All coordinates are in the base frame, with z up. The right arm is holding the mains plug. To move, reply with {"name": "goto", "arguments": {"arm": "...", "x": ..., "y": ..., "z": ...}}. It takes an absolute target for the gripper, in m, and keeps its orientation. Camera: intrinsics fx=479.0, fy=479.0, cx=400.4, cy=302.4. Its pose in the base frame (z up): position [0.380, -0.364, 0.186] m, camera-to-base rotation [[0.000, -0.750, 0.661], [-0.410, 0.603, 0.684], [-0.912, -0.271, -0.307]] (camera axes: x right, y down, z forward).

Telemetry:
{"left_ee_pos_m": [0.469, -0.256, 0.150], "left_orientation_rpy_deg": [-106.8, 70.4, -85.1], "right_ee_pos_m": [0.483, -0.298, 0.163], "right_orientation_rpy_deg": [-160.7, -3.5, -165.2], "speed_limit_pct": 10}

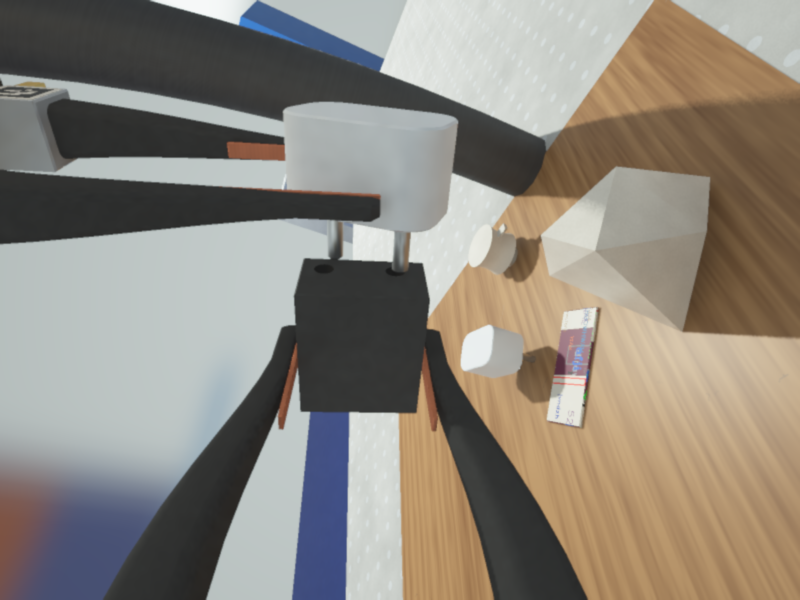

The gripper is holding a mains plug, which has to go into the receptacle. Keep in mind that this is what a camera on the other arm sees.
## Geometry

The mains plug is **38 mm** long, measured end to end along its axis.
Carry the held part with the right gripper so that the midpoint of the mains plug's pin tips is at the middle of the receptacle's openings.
{"name": "goto", "arguments": {"arm": "right", "x": 0.480, "y": -0.298, "z": 0.165}}
